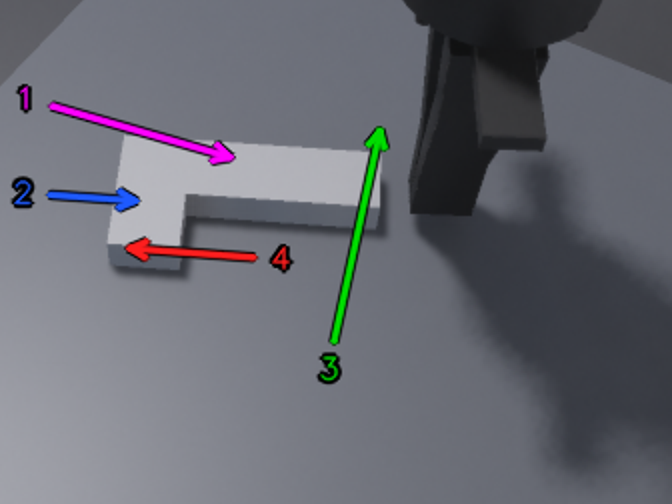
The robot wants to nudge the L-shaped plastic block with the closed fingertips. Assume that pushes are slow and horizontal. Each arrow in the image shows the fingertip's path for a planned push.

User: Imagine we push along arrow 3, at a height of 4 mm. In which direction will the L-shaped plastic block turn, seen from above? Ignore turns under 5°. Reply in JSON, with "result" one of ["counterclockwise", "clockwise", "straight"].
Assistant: {"result": "counterclockwise"}
